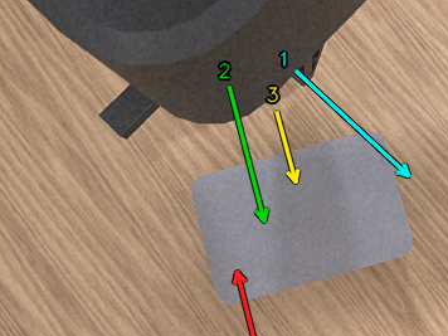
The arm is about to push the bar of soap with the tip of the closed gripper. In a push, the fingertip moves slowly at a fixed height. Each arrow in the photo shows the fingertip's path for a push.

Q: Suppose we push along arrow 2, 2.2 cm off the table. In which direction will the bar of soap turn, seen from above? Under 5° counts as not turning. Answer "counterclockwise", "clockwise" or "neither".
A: counterclockwise
